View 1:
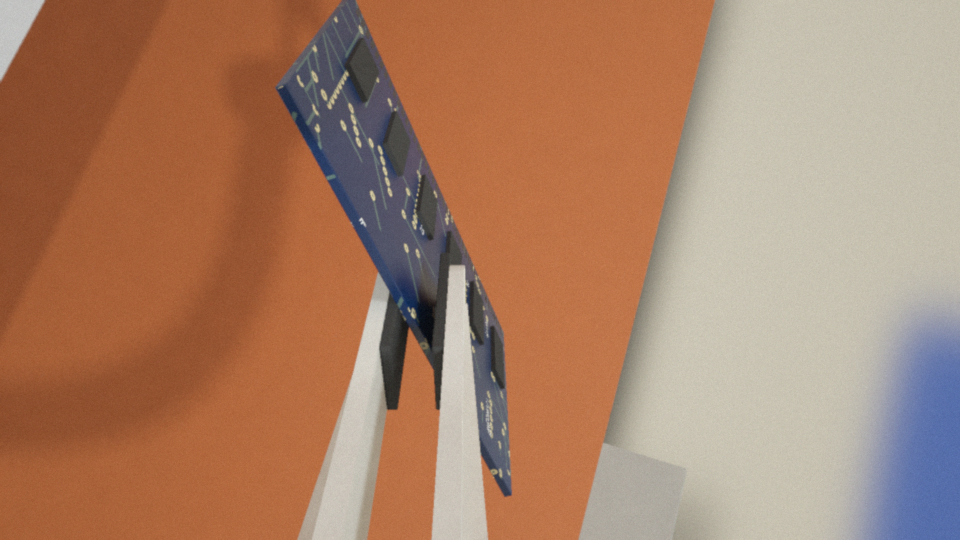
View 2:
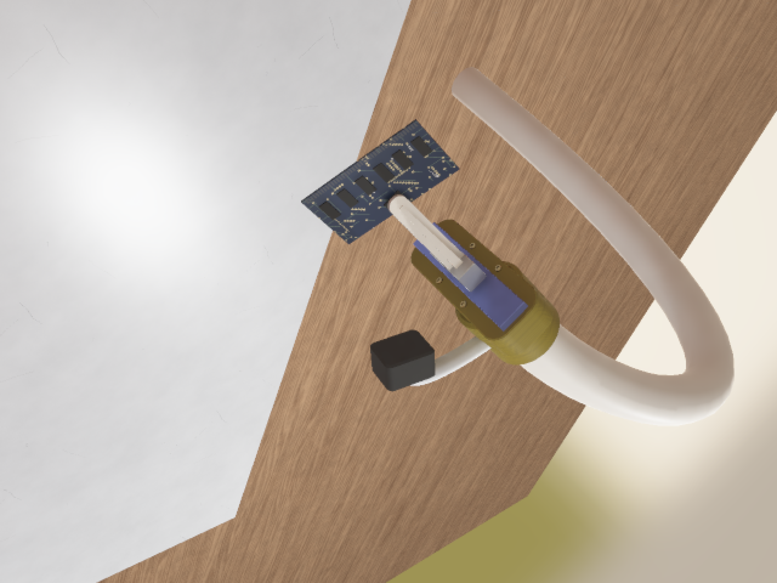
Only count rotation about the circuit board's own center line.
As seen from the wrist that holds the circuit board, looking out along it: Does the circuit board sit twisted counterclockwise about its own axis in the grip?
yes

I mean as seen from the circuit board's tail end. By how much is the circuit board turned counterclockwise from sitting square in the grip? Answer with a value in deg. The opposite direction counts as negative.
19.8
